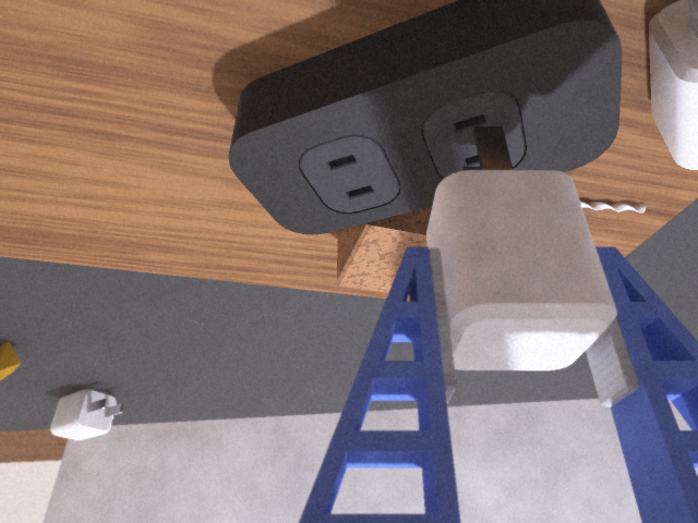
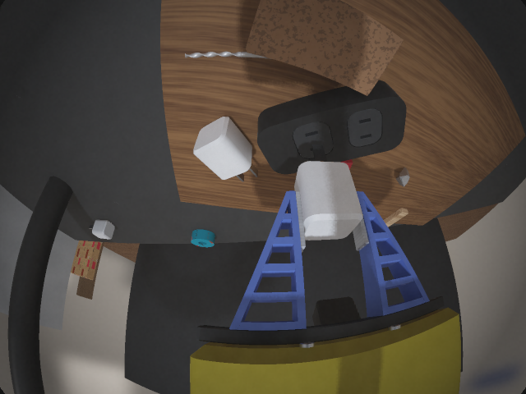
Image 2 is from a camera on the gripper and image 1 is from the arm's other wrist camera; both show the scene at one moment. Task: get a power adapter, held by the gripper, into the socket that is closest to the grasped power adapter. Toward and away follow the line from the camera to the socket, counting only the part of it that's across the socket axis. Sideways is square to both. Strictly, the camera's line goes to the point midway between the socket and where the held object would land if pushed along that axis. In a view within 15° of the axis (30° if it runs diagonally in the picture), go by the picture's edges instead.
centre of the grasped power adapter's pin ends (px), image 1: (481, 148)
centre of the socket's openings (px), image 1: (475, 141)
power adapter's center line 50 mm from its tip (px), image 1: (521, 343)
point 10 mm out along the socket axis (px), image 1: (481, 171)
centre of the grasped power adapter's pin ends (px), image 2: (314, 152)
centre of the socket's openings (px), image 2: (313, 141)
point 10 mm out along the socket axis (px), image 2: (316, 153)
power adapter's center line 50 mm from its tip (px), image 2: (330, 229)
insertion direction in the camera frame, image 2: [0.00, -0.83, 0.55]
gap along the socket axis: 6 mm
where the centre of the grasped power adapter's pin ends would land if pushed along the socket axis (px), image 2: (313, 146)
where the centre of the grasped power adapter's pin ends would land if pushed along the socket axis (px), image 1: (477, 130)

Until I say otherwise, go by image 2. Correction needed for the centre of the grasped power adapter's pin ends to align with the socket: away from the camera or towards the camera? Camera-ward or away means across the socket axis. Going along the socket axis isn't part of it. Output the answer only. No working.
towards

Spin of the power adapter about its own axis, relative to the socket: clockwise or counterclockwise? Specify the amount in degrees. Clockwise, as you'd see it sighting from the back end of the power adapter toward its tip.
clockwise, 23°

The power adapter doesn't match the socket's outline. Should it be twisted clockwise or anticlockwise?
anticlockwise

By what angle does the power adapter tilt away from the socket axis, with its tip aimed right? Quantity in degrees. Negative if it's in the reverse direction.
0

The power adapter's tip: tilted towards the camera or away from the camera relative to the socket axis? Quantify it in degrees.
0°
